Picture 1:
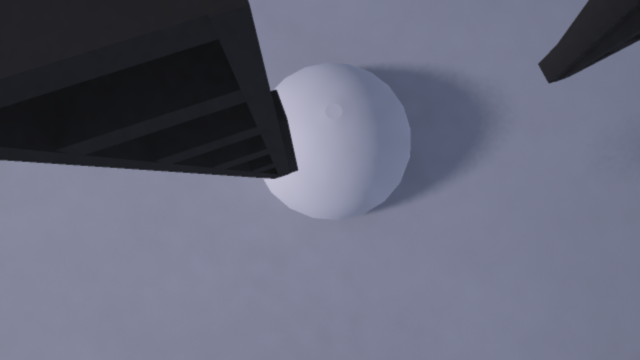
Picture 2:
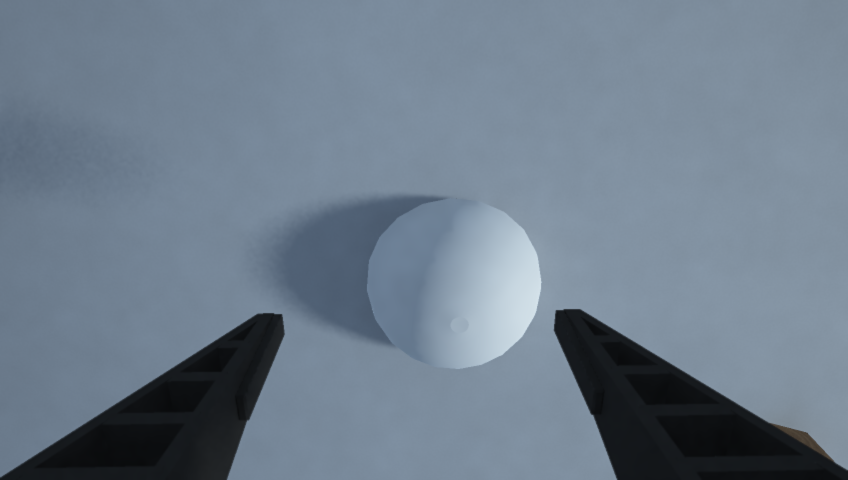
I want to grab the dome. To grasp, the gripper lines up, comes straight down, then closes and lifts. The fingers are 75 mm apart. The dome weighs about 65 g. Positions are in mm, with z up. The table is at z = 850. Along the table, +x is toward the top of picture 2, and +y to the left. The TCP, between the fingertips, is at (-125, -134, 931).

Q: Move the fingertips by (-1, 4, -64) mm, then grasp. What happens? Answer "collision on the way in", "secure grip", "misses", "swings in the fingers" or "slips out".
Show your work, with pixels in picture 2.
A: Open fingertips: (310, 240) and (503, 237)
Their height above the table: 17 mm
Way in: a finger hits the dome at (506, 250).
Answer: collision on the way in

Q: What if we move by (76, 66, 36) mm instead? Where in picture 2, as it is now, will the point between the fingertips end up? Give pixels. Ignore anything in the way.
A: (13, 32)
